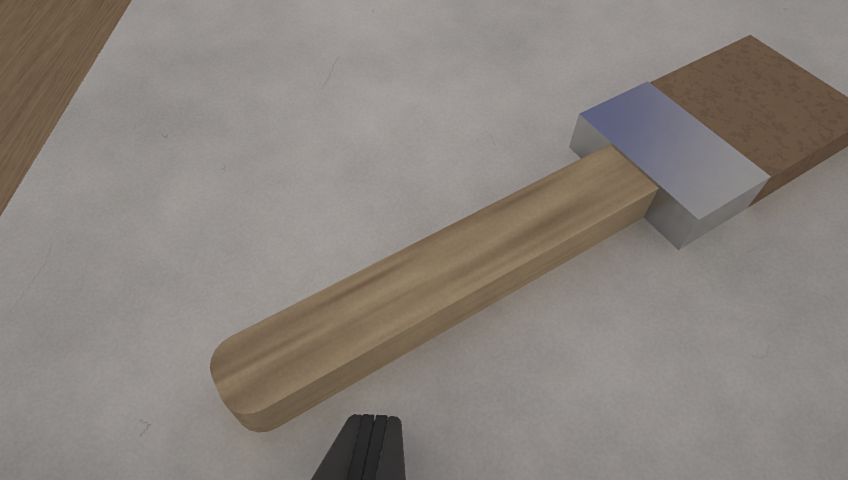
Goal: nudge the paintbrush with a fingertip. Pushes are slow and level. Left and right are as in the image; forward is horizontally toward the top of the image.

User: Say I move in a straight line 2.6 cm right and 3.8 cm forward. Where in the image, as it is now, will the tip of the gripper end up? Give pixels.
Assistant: [489, 264]

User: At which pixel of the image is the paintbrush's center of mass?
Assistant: [618, 184]

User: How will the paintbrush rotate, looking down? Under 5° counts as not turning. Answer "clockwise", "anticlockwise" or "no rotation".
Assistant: clockwise

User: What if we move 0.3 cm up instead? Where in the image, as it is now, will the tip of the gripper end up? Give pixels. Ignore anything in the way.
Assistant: [374, 417]
